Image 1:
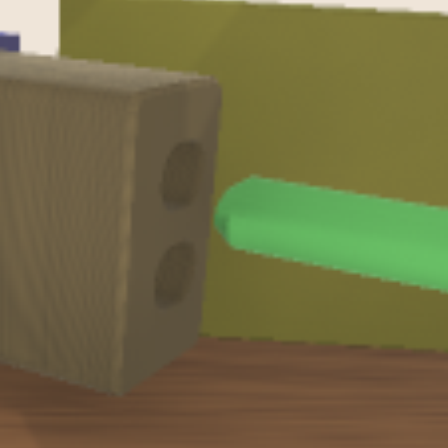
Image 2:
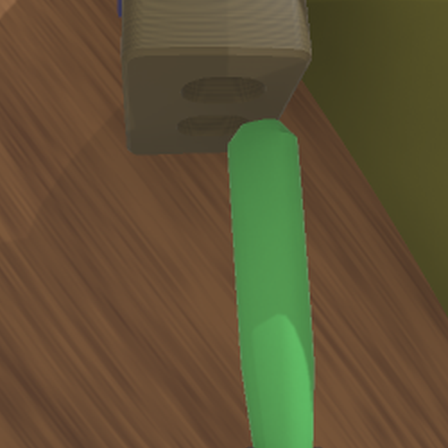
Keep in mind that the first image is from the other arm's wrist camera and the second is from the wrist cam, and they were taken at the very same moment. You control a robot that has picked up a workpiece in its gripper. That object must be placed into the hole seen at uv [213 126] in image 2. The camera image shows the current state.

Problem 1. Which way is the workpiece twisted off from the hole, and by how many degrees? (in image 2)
Counterclockwise, 31°
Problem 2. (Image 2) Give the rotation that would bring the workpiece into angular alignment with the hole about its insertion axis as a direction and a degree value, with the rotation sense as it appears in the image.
clockwise 31 deg
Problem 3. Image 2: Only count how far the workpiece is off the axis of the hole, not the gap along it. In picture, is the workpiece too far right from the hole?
Yes
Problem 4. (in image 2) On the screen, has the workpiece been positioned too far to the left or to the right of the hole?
It has been positioned too far to the right.
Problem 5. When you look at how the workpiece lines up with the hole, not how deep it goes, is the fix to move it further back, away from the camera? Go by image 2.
Yes
